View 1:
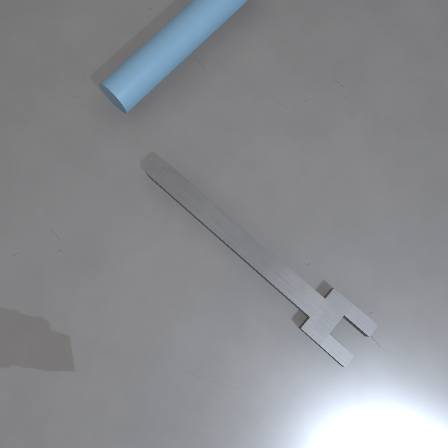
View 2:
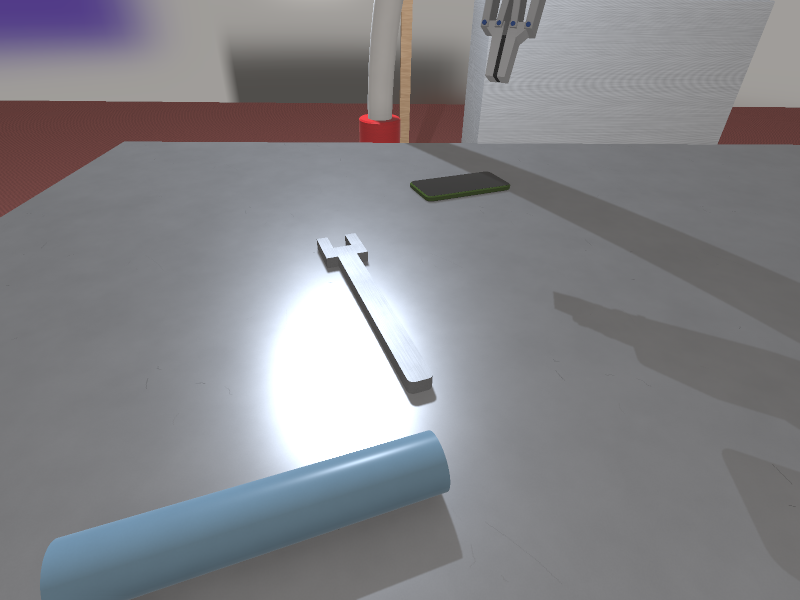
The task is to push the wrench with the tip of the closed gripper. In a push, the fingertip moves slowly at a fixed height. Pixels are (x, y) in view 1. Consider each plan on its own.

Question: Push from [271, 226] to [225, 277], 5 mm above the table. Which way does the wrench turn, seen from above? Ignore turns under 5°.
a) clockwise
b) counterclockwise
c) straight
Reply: b

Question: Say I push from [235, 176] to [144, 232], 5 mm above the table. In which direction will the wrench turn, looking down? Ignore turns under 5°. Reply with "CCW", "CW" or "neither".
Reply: CCW

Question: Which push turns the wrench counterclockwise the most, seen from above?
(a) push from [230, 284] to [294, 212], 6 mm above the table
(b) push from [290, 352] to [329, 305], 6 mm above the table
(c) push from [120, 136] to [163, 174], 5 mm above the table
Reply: (b)

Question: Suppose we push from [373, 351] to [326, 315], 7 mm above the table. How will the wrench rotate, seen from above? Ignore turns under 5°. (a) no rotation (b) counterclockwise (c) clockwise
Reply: a
